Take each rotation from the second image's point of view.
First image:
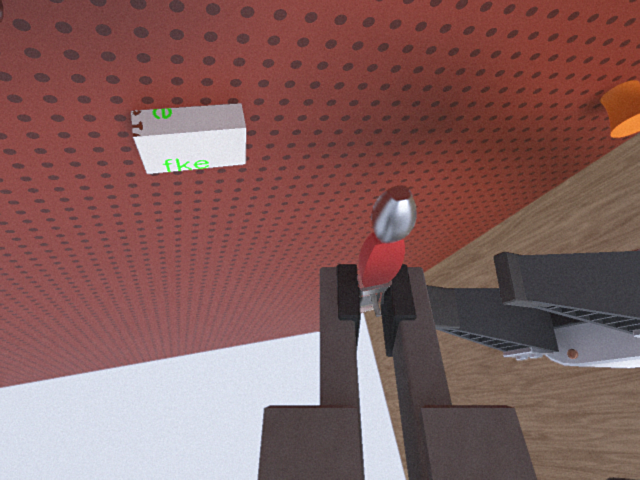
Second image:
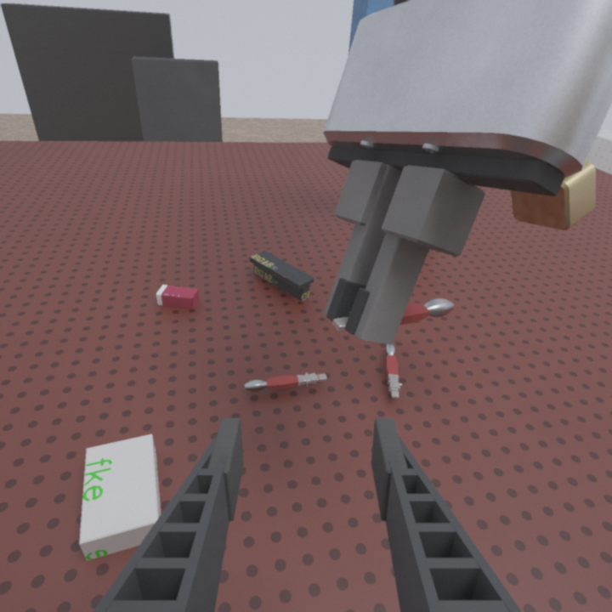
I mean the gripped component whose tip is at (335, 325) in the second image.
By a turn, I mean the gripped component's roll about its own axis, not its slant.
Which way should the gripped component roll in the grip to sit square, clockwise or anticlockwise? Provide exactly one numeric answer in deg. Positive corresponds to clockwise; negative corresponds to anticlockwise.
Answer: -12
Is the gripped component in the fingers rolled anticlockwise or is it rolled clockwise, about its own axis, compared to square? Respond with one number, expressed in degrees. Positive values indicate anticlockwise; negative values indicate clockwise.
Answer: -12
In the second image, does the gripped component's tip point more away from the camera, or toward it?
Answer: Toward
